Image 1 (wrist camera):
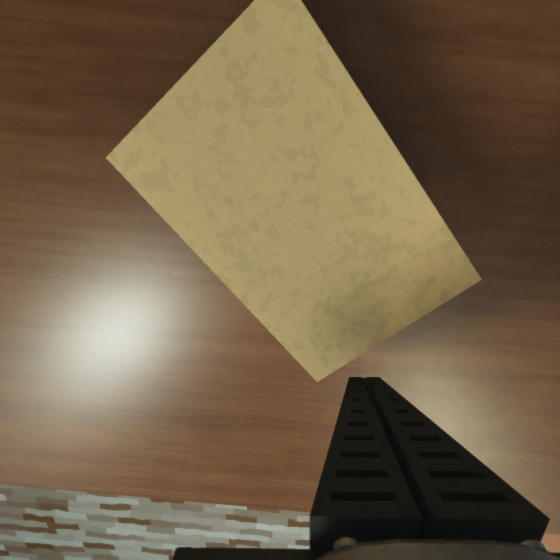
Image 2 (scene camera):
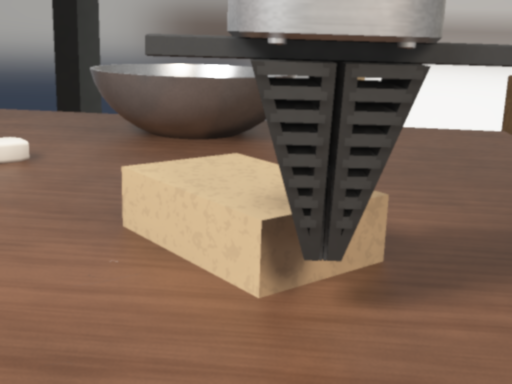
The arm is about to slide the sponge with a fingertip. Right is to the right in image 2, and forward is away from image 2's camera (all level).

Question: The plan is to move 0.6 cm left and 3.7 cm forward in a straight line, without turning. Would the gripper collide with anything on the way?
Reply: Yes
